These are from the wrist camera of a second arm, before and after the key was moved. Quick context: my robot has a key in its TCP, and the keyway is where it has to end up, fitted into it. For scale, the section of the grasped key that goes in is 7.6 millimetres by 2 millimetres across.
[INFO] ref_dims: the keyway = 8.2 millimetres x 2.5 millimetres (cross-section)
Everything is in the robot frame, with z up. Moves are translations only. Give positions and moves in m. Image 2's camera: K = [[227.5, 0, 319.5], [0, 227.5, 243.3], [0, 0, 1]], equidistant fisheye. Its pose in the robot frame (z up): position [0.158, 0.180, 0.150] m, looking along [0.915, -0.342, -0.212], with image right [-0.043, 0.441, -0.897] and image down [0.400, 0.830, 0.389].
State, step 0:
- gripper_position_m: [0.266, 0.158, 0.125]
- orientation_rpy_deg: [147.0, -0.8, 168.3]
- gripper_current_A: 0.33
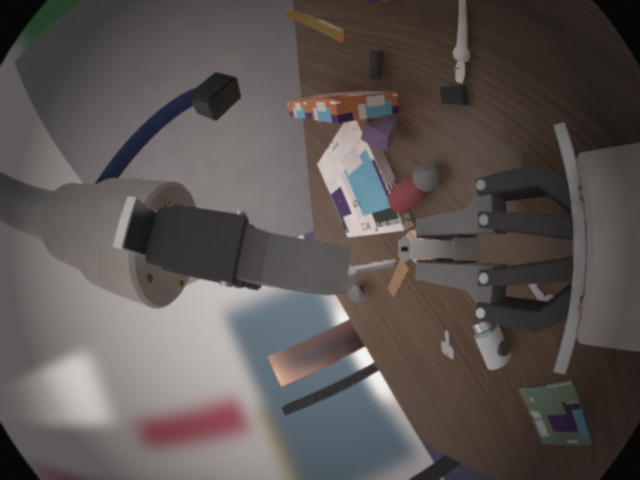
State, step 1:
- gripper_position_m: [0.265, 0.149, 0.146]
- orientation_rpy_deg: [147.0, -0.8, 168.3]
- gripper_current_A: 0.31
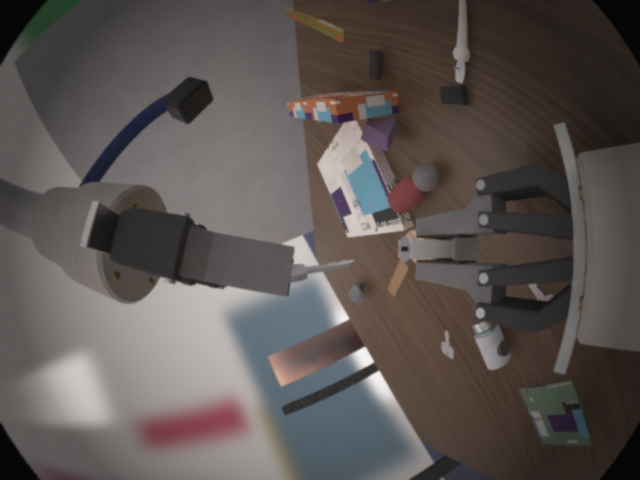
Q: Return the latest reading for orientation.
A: [147.0, -0.8, 168.3]
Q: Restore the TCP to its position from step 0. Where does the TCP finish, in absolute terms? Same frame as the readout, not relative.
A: [0.266, 0.158, 0.125]
